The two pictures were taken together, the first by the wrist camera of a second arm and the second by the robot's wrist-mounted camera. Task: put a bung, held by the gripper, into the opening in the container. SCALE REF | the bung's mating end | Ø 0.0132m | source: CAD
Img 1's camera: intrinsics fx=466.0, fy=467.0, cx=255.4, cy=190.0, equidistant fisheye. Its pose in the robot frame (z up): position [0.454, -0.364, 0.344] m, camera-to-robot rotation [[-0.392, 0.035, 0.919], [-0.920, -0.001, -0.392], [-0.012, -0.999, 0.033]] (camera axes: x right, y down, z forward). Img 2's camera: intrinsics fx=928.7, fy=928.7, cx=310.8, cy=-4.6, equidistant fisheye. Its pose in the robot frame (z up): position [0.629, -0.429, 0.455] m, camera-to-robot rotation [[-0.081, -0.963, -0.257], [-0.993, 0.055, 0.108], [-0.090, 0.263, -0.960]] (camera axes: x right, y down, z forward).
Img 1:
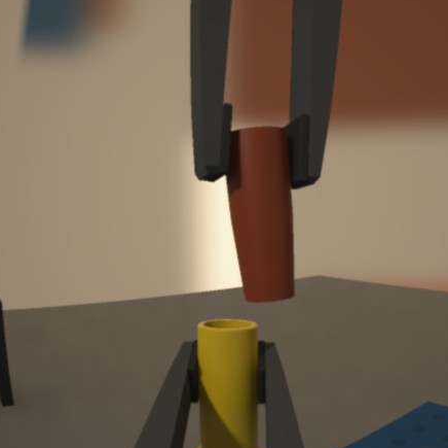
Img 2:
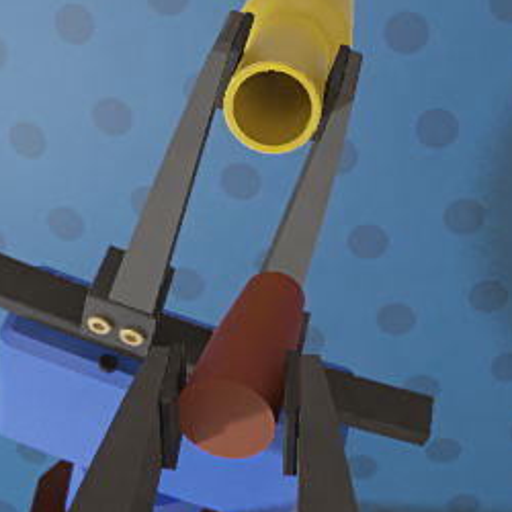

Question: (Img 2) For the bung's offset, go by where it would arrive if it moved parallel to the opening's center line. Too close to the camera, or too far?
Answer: Too far.
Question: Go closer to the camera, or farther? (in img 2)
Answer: Closer.
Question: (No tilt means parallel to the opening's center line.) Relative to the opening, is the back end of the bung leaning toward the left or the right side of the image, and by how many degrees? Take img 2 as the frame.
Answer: Toward the left side, 5.9 degrees
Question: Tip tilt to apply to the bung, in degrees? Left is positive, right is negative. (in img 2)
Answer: +5.9°
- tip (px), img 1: (269, 297)
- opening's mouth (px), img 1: (227, 324)
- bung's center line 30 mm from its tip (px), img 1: (255, 156)
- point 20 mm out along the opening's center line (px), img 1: (227, 251)
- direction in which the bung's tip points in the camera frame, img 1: [0.10, 0.99, -0.08]
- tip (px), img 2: (274, 298)
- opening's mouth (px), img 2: (272, 108)
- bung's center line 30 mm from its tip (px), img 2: (232, 400)
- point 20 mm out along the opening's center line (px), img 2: (259, 151)
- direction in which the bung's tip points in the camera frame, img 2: [0.16, -0.19, 0.97]
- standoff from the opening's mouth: 10.8 mm
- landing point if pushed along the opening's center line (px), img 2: (279, 268)
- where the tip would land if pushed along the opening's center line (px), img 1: (269, 347)
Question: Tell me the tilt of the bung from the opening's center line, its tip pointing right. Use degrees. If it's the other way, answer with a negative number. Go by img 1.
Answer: 5.8
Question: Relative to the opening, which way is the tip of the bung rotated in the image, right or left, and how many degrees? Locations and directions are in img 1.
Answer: Right, 5.8 degrees
